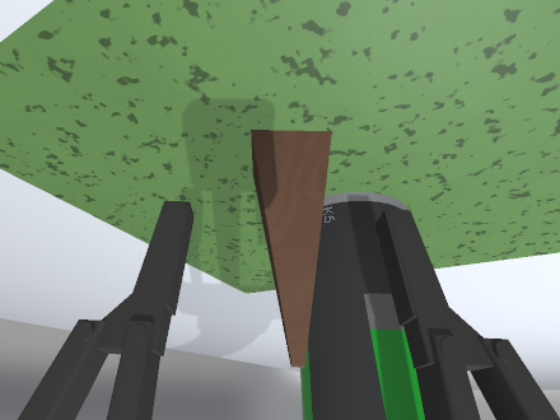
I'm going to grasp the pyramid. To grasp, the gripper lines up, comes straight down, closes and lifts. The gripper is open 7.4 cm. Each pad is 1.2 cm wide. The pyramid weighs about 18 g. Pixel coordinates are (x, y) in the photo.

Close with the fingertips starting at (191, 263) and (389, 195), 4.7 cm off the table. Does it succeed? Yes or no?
No
